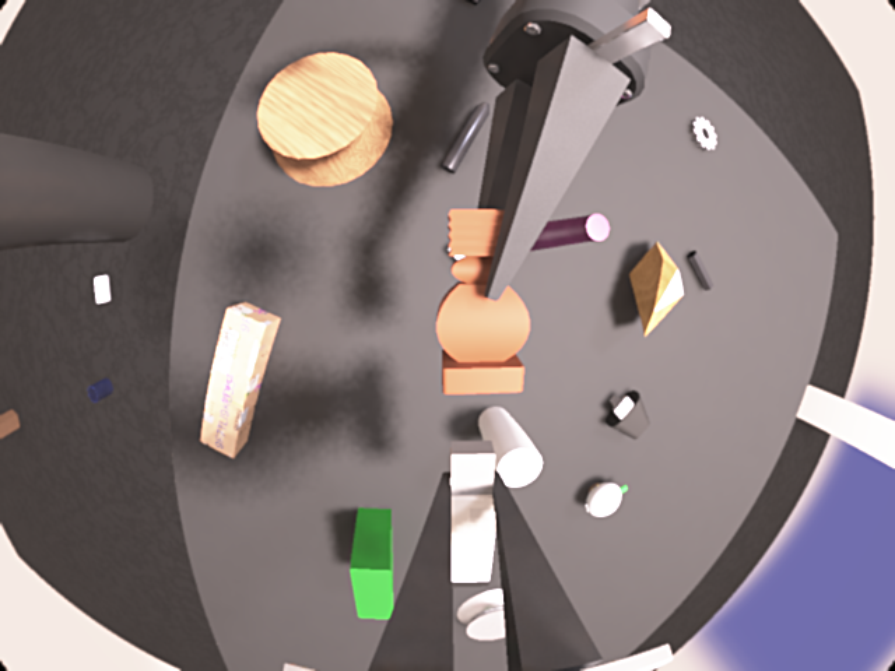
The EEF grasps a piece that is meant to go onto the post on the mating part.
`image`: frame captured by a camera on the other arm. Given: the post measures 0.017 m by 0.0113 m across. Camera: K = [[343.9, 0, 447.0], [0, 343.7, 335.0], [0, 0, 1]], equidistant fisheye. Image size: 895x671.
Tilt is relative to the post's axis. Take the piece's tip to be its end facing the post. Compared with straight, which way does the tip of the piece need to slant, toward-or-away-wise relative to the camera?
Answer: Toward the camera
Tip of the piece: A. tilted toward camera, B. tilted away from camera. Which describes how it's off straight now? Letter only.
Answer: B
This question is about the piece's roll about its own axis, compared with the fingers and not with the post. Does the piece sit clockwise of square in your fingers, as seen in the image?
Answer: Yes
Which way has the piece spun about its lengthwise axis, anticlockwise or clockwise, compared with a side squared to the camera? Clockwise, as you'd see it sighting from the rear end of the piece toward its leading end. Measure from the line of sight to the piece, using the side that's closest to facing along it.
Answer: anticlockwise
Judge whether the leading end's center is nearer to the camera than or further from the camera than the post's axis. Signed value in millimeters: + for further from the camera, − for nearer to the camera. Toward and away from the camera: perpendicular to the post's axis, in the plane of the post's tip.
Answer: -0.3
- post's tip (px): (472,447)
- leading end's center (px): (479,381)
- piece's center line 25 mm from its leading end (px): (481,315)
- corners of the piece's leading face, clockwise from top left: (441,371), (510,369), (523,392), (442,394)
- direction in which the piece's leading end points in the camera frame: [0.01, 0.97, 0.26]
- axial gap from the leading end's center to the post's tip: 28.8 mm
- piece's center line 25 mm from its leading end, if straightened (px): (481,314)
